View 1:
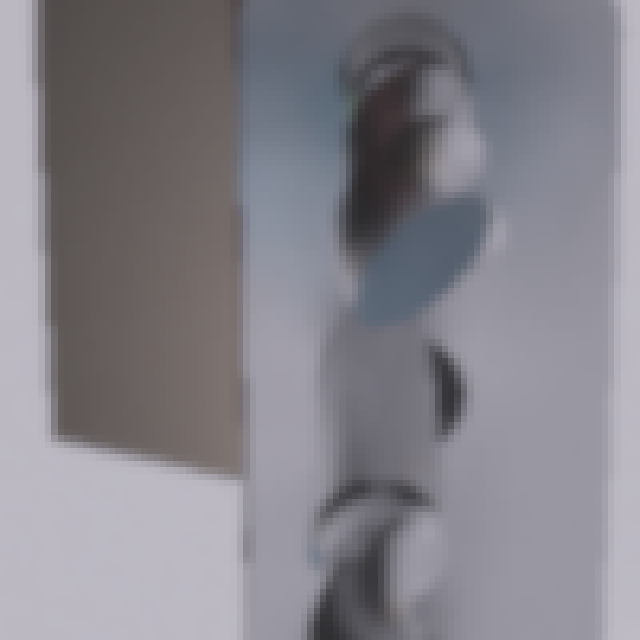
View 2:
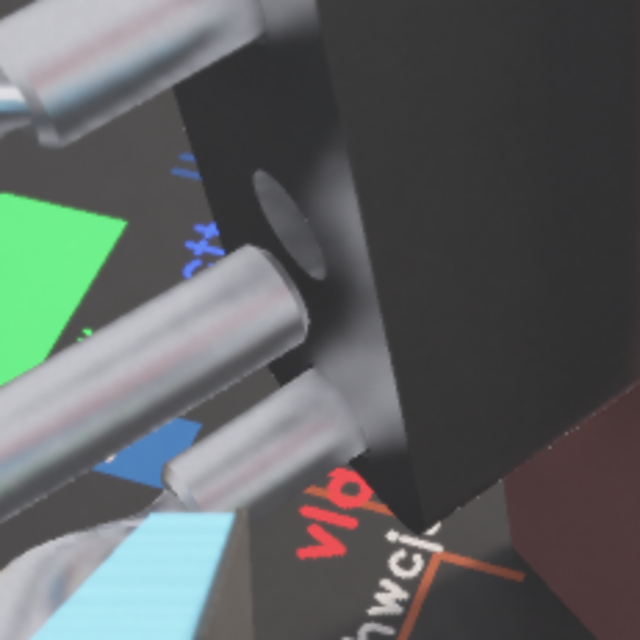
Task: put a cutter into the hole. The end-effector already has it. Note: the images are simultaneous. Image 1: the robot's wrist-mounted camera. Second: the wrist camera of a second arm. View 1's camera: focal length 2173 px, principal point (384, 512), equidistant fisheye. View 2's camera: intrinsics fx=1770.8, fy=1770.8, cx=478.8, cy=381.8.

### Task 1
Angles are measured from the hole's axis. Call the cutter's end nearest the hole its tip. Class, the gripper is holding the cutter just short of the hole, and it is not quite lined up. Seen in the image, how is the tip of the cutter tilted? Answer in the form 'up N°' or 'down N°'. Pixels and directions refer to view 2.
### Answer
down 2°
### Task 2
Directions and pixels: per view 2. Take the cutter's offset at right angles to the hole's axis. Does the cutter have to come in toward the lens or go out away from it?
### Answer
in
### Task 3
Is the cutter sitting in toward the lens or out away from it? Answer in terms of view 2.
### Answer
out
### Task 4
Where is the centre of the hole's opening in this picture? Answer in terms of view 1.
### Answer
(404, 395)
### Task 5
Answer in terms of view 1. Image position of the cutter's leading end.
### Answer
(375, 363)
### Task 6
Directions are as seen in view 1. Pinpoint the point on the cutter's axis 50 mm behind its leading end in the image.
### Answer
(378, 556)
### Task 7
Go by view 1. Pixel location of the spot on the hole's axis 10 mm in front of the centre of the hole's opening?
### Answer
(405, 423)
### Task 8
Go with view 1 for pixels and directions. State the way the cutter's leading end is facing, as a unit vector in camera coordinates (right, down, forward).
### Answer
[-0.01, -0.37, 0.93]
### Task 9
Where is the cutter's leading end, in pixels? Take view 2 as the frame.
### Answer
(283, 288)
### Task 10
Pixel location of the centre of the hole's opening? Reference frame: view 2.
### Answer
(289, 225)
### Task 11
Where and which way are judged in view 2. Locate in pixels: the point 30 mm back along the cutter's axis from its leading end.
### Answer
(27, 438)
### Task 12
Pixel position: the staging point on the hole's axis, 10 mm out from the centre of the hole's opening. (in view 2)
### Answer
(208, 275)
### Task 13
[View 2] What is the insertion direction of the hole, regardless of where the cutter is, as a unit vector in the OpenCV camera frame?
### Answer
[0.79, -0.53, 0.30]
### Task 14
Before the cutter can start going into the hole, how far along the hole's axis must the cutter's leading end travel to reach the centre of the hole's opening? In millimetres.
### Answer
4 mm
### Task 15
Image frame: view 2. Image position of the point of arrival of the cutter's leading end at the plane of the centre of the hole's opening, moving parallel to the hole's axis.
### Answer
(312, 270)
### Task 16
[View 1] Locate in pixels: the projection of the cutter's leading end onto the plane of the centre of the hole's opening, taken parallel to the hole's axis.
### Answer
(375, 353)
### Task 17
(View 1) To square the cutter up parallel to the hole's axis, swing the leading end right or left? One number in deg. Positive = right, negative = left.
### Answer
0
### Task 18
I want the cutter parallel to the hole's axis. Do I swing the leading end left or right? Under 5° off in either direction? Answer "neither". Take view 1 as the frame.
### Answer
neither
